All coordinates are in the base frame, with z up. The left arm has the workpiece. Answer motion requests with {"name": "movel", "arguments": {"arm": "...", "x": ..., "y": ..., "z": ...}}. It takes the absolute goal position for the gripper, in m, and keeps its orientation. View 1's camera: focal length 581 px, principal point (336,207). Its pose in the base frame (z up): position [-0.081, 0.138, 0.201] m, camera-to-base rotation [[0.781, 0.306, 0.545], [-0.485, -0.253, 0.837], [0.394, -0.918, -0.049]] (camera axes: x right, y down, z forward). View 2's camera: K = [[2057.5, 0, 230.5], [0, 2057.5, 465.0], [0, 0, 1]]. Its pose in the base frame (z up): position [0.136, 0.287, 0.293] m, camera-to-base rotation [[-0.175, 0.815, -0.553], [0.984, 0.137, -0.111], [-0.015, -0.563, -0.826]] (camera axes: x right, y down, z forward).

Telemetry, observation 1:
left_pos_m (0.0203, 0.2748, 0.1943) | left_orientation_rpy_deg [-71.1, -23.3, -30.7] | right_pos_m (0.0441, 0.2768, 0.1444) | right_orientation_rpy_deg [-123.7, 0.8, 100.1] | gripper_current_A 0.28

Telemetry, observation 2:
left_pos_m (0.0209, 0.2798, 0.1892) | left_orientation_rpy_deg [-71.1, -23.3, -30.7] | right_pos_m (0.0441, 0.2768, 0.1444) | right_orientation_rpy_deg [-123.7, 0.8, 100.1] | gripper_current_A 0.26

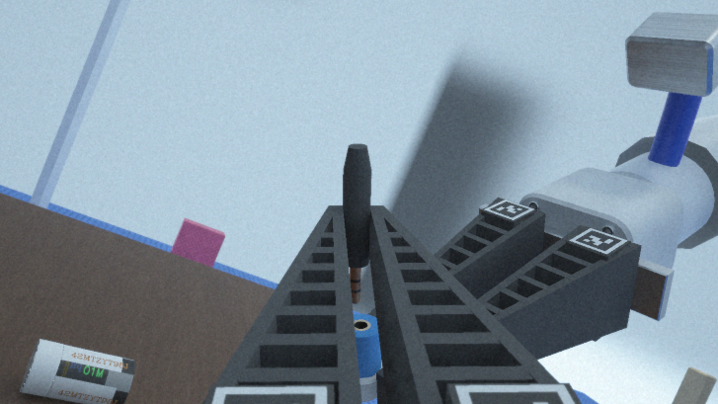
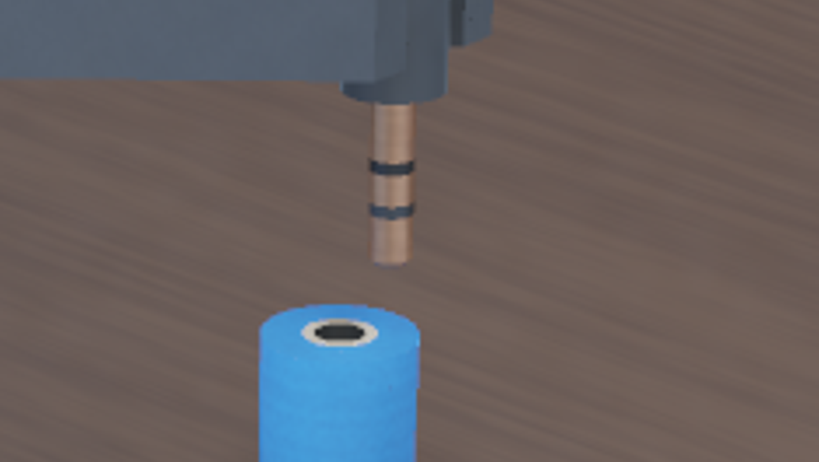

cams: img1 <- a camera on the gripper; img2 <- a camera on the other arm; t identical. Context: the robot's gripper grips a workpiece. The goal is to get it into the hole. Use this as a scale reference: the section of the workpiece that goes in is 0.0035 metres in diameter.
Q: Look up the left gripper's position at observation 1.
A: (0.0203, 0.2748, 0.1943)

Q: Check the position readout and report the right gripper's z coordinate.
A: 0.1444

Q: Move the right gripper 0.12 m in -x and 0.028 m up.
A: {"name": "movel", "arguments": {"arm": "right", "x": -0.0759, "y": 0.2768, "z": 0.1724}}

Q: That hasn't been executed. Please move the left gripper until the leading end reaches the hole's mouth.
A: {"name": "movel", "arguments": {"arm": "left", "x": 0.0240, "y": 0.2764, "z": 0.1835}}
